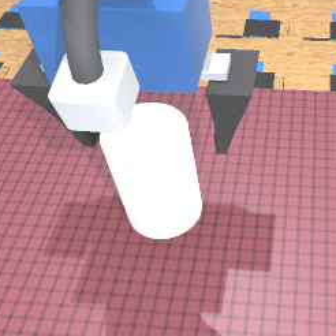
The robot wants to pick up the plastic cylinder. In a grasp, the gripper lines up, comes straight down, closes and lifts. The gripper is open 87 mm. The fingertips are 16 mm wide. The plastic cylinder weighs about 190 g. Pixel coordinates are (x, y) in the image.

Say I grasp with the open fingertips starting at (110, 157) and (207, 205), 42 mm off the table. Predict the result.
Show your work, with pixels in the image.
Way in: clear.
The fingers overlap it by 40 mm from their tips.
Width at the pads: 56 mm
Once gripped, the pads press on it head-on.
Weight: about 190 g
Center of mass: (155, 173), 5 mm horizontally from the middle of where it's gripped
The pads can hold that.
Answer: It's held firmly, and lifts cleanly.
